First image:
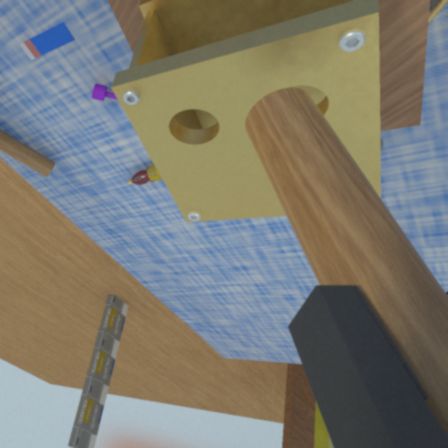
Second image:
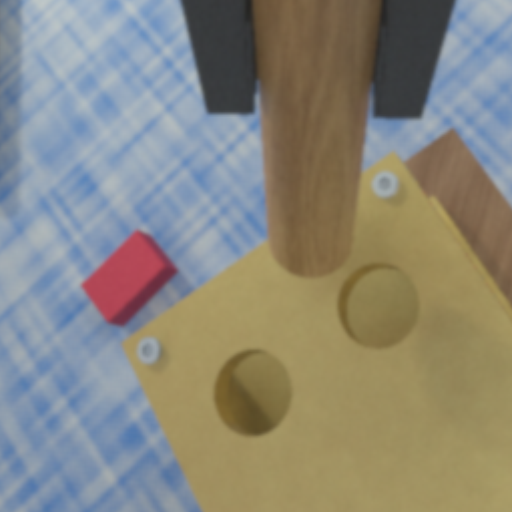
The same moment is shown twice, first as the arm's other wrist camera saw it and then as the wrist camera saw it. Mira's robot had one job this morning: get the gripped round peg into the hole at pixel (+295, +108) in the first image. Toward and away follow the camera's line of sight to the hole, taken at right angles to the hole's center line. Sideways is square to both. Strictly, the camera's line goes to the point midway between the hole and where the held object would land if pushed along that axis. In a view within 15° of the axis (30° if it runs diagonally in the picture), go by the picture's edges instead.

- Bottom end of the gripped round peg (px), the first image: (278, 116)
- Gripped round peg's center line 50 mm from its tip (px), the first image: (361, 262)
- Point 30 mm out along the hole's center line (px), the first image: (289, 184)
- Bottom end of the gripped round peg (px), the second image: (310, 236)
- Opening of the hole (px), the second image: (377, 305)
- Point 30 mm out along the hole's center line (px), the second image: (338, 285)
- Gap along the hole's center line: 17 mm
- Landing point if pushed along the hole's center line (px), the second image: (334, 251)
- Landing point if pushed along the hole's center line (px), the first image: (282, 72)
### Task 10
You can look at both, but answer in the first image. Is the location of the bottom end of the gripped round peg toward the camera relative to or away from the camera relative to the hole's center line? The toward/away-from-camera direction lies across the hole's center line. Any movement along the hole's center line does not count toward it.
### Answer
Toward
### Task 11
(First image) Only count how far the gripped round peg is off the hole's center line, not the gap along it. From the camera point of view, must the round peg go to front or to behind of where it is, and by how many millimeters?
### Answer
To behind, 14 mm
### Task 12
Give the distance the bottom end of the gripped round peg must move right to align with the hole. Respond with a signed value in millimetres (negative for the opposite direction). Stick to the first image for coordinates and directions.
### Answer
4
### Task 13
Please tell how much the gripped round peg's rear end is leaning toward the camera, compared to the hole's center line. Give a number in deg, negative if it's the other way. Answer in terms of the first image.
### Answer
6
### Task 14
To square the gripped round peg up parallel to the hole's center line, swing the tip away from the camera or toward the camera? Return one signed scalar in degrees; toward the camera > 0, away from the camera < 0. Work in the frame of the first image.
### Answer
6
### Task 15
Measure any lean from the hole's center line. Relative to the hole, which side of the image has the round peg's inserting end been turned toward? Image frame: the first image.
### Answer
Left
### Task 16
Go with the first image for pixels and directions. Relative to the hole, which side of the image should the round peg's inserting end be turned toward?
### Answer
Right
